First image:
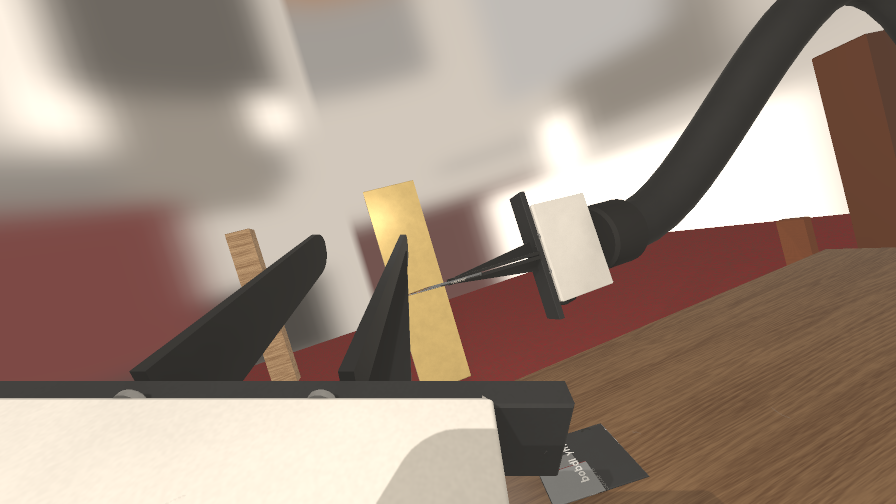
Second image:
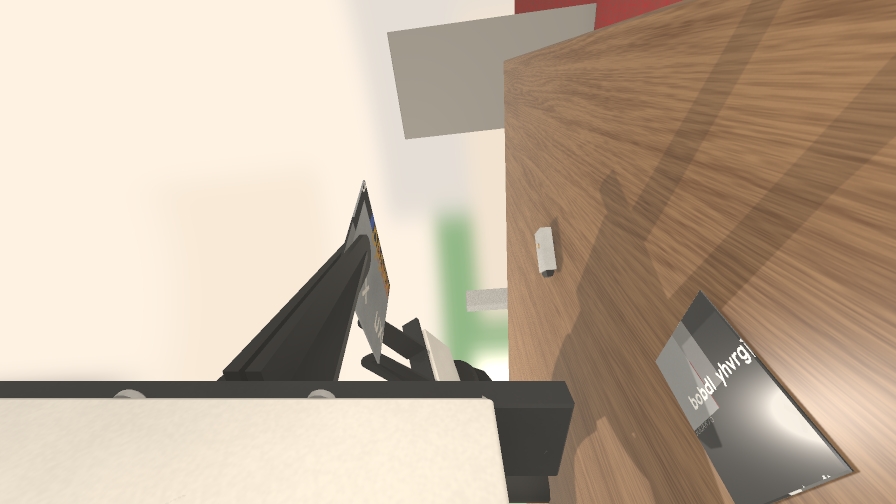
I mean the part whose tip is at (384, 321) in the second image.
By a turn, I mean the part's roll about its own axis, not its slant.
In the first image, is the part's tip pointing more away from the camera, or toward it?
toward
